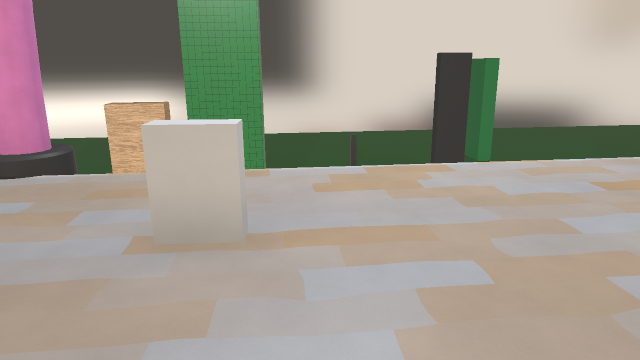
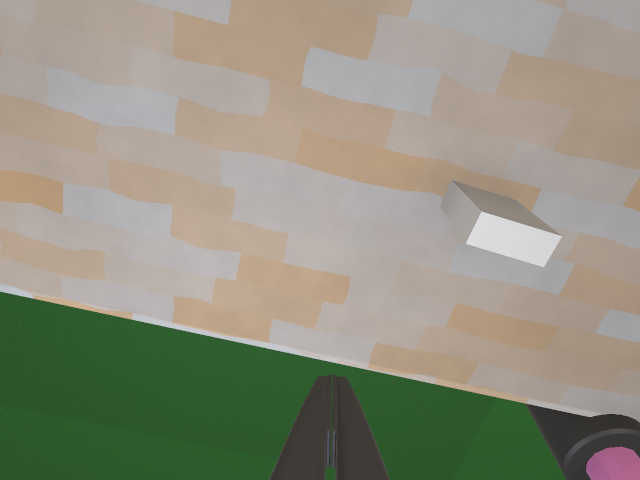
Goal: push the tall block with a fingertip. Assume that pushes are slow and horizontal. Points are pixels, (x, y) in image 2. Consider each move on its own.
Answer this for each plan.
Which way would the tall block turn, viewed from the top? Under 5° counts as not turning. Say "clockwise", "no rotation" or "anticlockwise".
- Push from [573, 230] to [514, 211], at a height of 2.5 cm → anticlockwise
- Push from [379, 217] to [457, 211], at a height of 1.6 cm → no rotation
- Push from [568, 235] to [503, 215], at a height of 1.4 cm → no rotation
